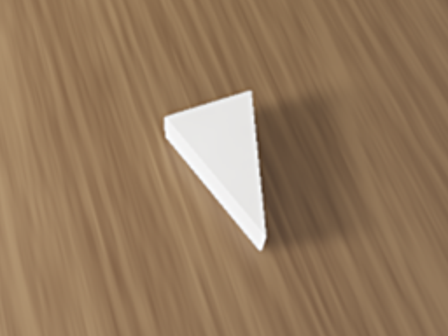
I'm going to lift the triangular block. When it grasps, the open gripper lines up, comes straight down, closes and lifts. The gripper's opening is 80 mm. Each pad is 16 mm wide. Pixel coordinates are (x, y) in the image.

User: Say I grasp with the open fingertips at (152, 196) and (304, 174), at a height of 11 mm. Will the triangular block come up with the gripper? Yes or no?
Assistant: Yes
